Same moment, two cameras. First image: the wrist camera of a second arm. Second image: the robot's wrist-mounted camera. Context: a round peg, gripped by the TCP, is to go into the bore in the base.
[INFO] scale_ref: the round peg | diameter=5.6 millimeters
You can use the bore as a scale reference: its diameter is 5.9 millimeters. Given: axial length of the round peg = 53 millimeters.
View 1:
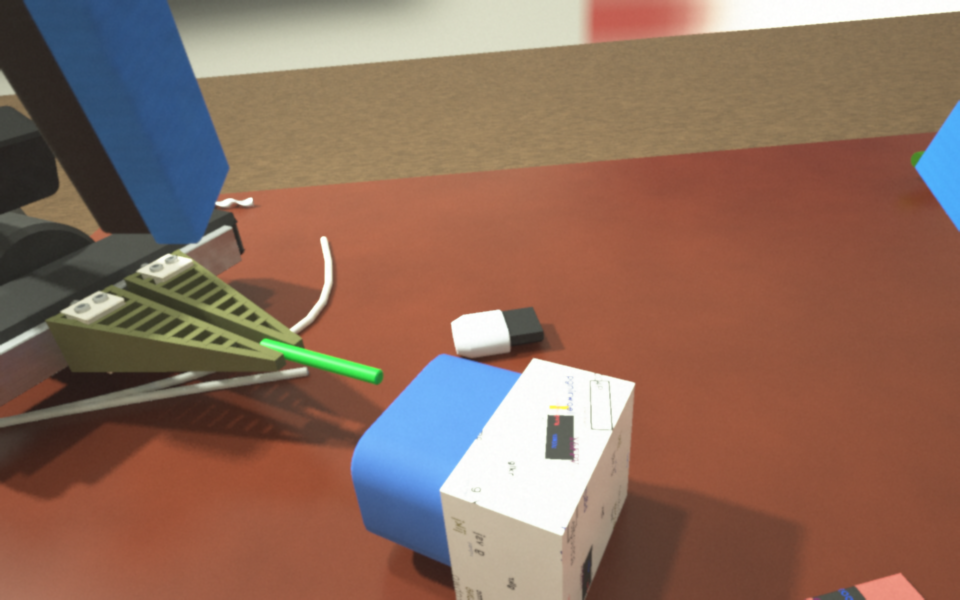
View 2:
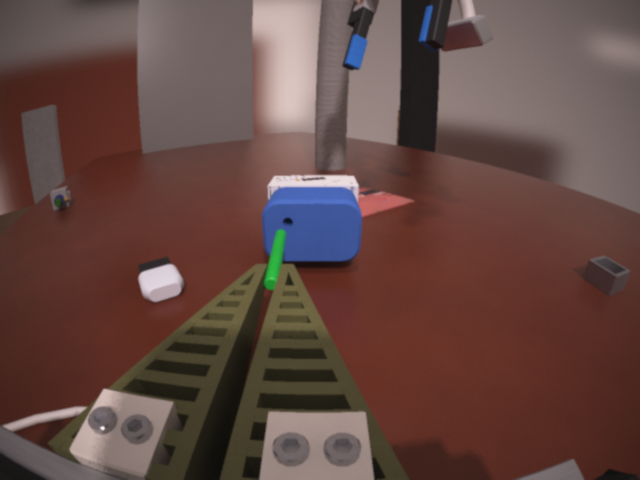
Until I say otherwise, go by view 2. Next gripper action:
Swing the round peg's back end 2.1 deg left and 2.4 deg away from the camera, pivoting on its tip. Move the round peg 1.7 mm right. Then push it straight in.
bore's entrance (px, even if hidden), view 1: (426, 396)
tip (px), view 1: (380, 377)
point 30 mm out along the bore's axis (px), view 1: (355, 375)
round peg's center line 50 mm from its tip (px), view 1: (269, 347)
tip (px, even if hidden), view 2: (281, 234)
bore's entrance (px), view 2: (287, 222)
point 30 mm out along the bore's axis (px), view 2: (281, 243)
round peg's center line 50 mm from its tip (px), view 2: (272, 280)
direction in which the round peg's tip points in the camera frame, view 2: [-0.06, -0.39, 0.92]
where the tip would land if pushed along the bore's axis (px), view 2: (285, 221)
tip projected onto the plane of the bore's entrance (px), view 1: (428, 391)
